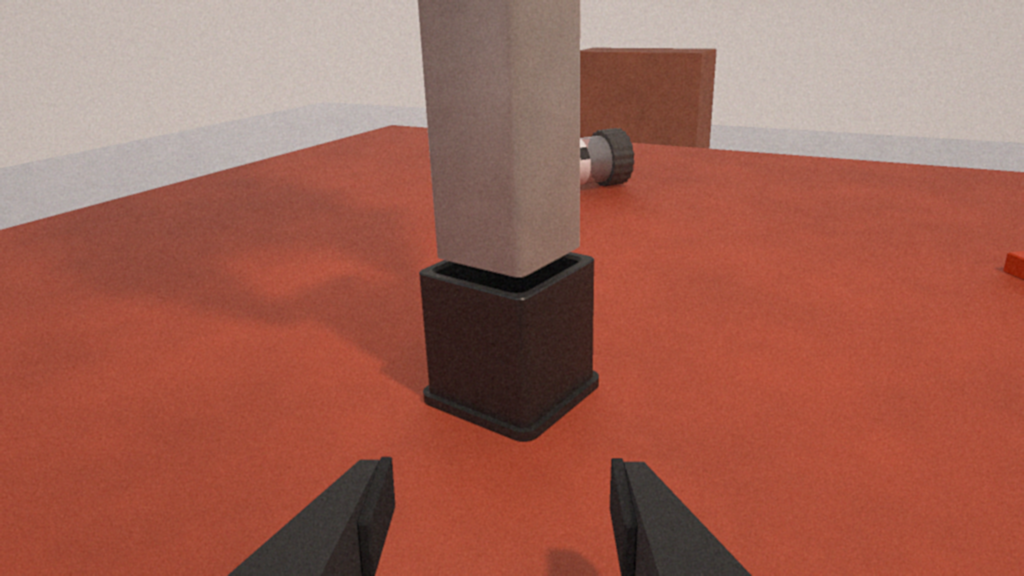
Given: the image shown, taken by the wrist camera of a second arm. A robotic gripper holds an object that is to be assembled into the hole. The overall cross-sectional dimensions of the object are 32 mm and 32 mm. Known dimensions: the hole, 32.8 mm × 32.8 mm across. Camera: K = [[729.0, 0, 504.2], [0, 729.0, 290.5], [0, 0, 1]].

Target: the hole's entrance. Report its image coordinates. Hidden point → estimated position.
(507, 264)
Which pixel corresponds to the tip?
(509, 251)
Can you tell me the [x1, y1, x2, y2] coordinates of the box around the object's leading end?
[433, 228, 582, 278]
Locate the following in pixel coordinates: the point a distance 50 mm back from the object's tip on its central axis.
(502, 78)
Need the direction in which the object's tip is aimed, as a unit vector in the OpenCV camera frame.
[0.04, 0.92, 0.38]
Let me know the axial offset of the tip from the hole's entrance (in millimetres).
4.7 mm
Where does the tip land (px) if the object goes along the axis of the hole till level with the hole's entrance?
(509, 265)
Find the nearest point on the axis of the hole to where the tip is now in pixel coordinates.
(507, 249)
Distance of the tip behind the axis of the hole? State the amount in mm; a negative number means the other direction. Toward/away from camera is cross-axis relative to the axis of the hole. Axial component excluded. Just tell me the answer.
-1.2
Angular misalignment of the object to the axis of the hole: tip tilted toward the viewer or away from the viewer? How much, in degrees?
0°
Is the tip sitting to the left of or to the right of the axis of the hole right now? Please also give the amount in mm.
right, 0.6 mm
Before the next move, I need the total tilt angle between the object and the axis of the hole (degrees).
0°
